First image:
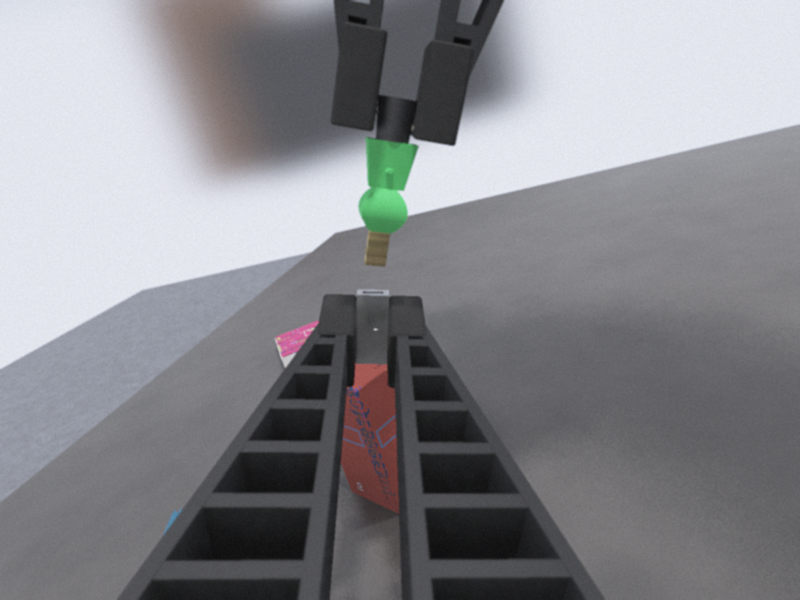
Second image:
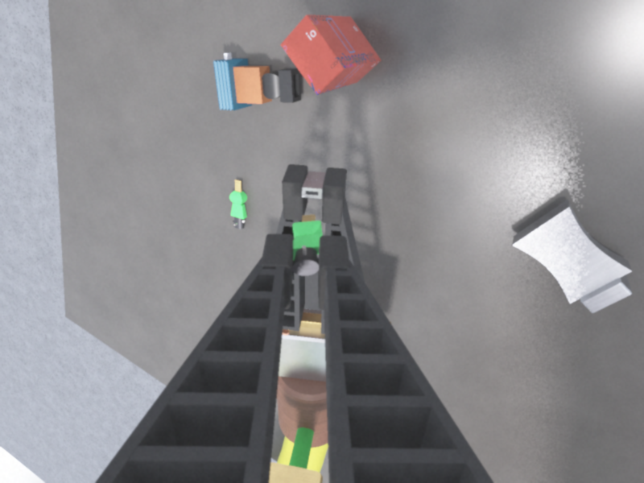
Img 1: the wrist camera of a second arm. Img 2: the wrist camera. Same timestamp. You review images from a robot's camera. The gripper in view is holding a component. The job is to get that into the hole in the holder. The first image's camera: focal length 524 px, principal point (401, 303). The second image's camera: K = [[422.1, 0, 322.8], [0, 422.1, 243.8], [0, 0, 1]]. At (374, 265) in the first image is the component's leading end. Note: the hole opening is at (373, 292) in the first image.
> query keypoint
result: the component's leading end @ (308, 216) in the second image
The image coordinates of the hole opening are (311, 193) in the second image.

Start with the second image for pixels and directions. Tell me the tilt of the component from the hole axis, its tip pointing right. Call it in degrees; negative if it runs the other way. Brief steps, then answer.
Tip at (308, 216)
30 mm back along its center line: (306, 246)
If it were straight, that would be at (299, 246)
The difference has a component of 7.5 px right
At about 2.32 px/mm, that's 7.5 / 2.32 = 3.2 mm
Its tail end leans asin(3.2 / 30) = 6° that way, so its tip points left
Answer: -6

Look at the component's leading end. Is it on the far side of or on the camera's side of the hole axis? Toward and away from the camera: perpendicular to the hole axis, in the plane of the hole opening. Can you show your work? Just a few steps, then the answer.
The second image: tip at (308, 216), hole at (311, 193)
The first image: tip at (374, 265), hole at (373, 292)
Let g be the gap along the axis, d the offset away from the second image's camera, and s the offset to the right in the second image
s ≈ 2.3 mm
In the second image it looks 11.1 mm out along the axis: 0.41 g + 0.91 d - 0.01 s = 11.1
In the first image it looks 8.1 mm out along the axis: 0.94 g - 0.32 d - 0.09 s = 8.1
Solving: g = 11.3 mm, d = 7.1 mm
Answer: far side

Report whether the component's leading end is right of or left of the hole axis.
right
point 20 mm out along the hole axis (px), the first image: (374, 230)
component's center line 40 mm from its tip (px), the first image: (394, 124)
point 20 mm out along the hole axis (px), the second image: (306, 209)
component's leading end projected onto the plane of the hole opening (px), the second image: (312, 206)
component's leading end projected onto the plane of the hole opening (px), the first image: (373, 300)

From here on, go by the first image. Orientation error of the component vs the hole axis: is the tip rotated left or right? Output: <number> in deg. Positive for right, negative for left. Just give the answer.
-6

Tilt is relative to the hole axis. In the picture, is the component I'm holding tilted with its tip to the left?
Yes

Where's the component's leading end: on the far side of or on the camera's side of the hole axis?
camera's side

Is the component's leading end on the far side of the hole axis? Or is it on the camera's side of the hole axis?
camera's side
